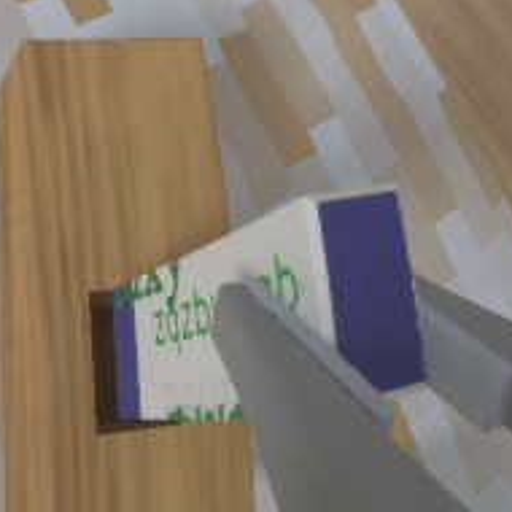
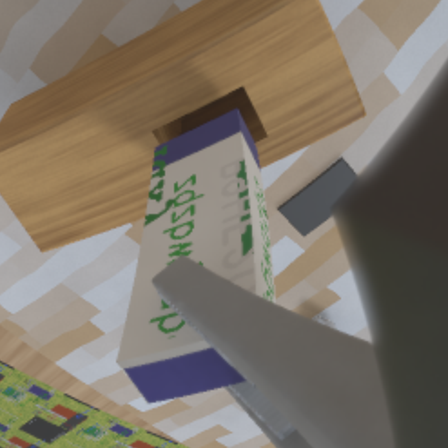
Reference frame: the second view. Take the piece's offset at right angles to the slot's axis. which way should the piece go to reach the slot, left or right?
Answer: right
